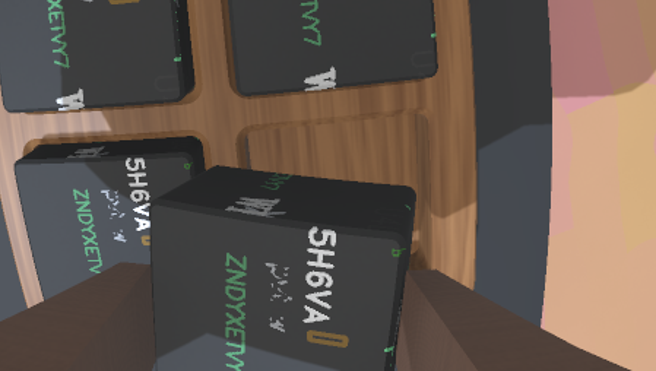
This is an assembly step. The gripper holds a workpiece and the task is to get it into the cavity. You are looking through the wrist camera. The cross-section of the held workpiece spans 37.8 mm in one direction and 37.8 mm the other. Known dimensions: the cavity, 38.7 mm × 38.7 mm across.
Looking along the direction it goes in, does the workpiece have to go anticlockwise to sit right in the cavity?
Yes
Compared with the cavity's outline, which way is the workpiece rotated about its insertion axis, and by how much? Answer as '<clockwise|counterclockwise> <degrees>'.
clockwise 7
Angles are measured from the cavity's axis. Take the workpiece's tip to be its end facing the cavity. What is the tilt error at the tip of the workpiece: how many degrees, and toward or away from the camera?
7° away from the camera
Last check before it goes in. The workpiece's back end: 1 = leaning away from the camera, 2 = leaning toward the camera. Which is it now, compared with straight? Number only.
2
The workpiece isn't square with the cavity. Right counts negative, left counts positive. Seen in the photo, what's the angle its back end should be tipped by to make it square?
-17°
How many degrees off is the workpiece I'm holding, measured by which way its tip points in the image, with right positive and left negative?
17°
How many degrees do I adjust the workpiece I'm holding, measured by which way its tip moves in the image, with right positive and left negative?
-17°
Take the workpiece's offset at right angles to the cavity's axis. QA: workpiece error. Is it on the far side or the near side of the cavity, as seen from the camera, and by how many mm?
Far side, 3.0 mm
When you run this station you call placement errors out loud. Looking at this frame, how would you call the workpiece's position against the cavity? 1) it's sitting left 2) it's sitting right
1
